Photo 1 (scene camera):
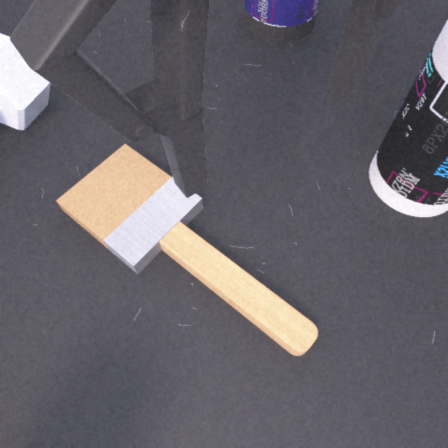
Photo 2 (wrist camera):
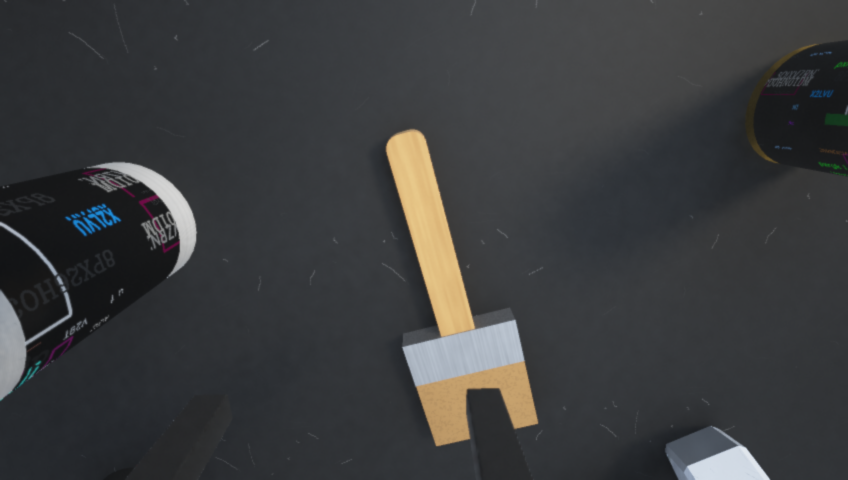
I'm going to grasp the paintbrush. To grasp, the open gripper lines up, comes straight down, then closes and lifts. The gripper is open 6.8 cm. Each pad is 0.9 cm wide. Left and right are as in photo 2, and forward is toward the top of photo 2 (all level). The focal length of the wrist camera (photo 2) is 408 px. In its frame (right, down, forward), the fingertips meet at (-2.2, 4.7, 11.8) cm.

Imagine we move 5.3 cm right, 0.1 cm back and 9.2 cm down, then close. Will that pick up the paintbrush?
Yes

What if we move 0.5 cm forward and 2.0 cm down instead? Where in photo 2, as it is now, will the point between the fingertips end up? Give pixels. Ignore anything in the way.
(356, 348)

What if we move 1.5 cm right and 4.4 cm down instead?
(404, 323)
